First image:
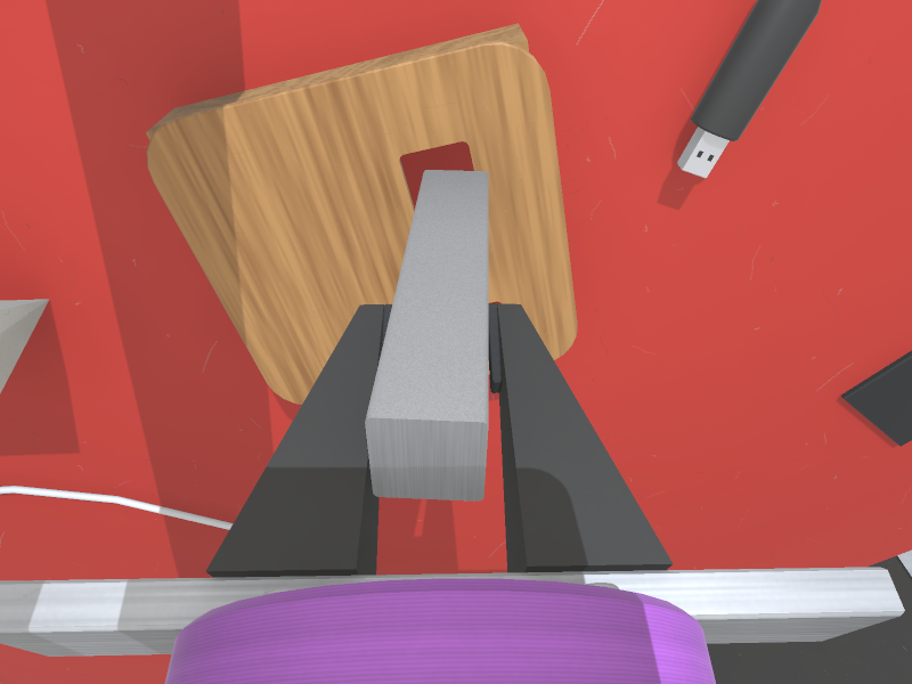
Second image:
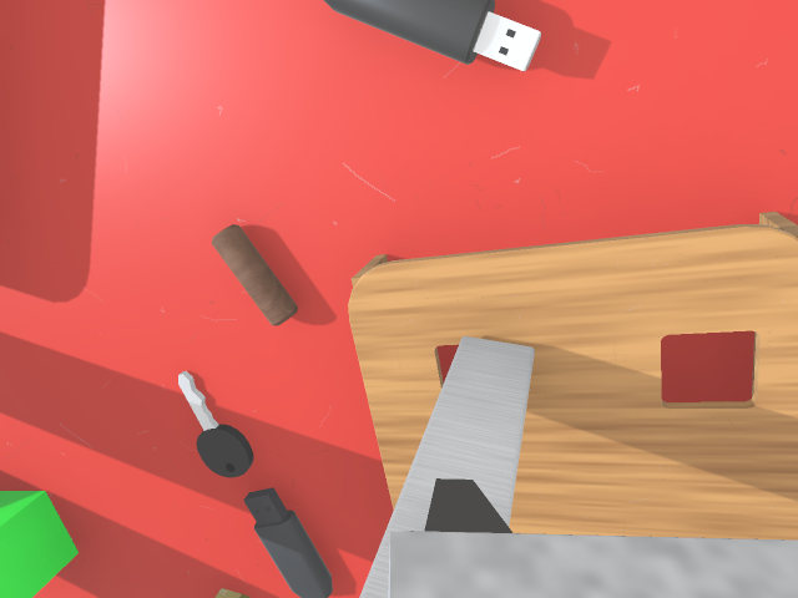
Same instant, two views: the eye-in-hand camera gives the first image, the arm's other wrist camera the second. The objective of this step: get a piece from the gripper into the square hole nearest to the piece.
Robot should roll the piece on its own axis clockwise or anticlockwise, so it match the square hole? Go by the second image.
anticlockwise

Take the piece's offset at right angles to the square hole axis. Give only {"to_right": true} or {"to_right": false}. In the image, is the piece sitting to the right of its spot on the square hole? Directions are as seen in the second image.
{"to_right": true}

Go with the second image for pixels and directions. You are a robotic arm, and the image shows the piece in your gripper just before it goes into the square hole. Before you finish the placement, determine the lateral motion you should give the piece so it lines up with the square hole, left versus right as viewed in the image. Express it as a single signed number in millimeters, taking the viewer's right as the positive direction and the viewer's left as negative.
-4 mm

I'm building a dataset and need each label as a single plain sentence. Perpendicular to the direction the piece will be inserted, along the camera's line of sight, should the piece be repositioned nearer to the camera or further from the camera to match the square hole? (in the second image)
It should be repositioned further from the camera.

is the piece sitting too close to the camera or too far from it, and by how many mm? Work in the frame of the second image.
too close to the camera, 4 mm

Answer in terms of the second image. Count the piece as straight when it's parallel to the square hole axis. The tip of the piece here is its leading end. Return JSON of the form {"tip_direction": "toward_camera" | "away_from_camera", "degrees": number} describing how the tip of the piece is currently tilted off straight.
{"tip_direction": "toward_camera", "degrees": 4.0}
